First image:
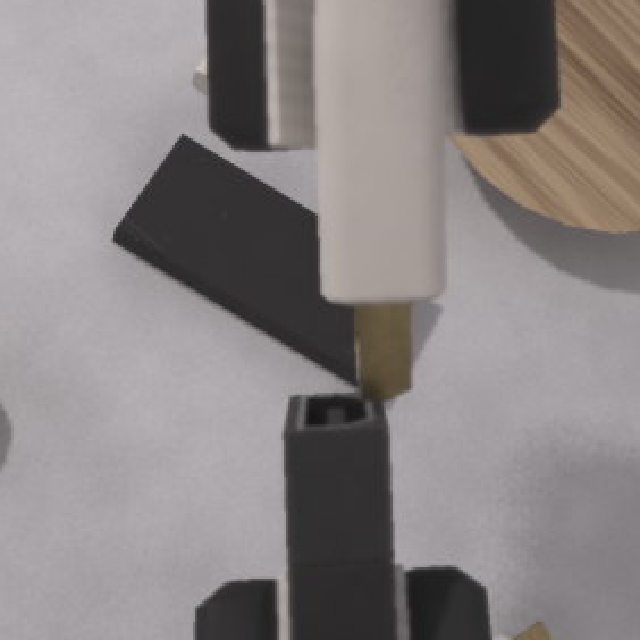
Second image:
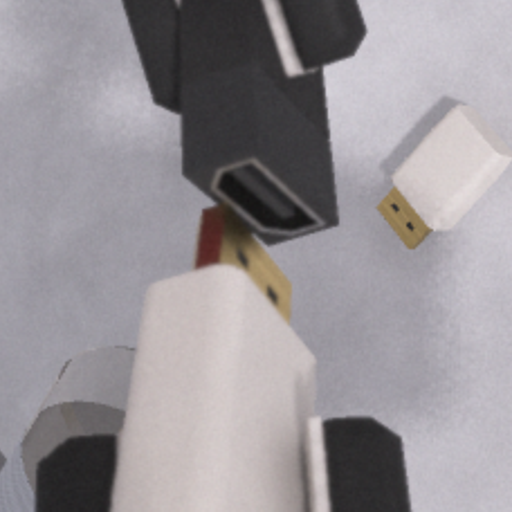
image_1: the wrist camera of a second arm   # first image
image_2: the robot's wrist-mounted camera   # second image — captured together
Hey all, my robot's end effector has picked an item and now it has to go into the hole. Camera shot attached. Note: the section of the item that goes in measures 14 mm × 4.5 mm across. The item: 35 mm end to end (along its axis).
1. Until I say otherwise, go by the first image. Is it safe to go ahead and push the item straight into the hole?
No. Tilt the item's rear end 13 degrees to the far side, pivoting on its tip. Move the item 4.2 mm left and 2.8 mm to the near side. Then guide it straight in.

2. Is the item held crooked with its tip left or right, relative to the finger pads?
Left

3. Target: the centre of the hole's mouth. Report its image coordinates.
(335, 410)

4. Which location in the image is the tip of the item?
(382, 370)

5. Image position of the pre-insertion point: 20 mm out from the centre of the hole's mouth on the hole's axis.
(327, 175)

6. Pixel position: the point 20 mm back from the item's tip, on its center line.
(377, 147)

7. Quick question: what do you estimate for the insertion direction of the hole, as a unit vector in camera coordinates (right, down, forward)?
[0.04, 1.00, -0.08]

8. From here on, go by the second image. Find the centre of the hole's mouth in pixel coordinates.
(263, 201)

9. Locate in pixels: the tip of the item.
(240, 248)

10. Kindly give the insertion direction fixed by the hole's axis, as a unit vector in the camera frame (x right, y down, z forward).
[-0.07, -0.76, 0.64]

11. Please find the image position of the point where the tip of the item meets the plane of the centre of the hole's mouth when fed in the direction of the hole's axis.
(239, 223)

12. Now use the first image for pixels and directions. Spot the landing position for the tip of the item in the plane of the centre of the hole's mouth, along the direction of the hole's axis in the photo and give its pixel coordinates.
(384, 401)

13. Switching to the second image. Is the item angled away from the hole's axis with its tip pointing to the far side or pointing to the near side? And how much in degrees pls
12 degrees to the far side

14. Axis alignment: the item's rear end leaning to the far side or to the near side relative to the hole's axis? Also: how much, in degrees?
12 degrees to the near side

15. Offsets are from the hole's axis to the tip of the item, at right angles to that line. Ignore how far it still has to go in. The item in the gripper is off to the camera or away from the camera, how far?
Away from the camera, 4.4 mm.

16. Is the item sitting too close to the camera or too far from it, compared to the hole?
Too far
